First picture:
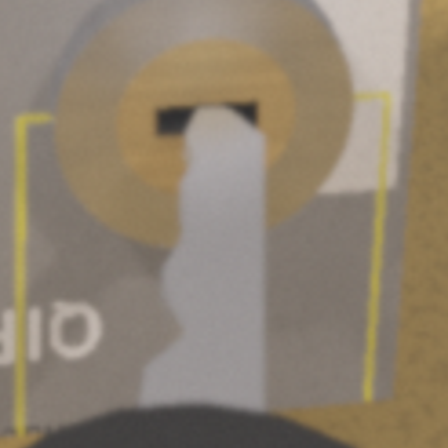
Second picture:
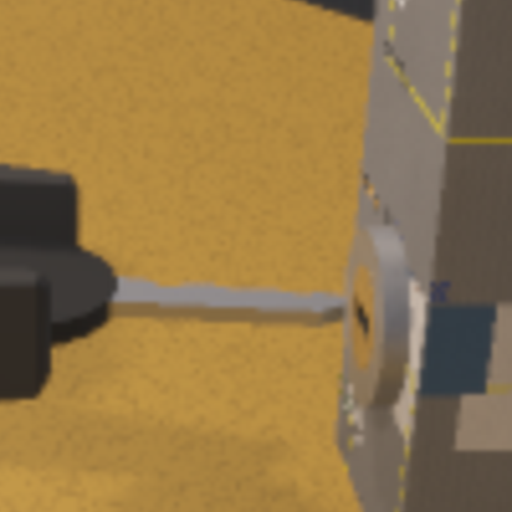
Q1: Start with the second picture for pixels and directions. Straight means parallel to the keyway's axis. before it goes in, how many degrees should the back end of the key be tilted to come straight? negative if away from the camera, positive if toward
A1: +10°
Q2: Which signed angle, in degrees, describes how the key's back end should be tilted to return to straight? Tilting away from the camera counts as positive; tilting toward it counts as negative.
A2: -10°
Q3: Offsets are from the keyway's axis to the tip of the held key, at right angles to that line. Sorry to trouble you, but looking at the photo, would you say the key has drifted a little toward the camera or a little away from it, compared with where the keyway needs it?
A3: toward
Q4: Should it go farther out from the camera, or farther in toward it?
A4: Farther out from the camera, 0.6 mm.
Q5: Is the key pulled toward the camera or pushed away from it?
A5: pulled
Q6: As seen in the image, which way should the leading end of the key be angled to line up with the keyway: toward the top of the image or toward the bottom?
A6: top
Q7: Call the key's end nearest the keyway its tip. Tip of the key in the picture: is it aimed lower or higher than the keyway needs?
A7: lower
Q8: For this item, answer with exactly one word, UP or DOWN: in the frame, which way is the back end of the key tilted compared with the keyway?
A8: UP
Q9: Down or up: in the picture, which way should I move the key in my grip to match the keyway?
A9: down
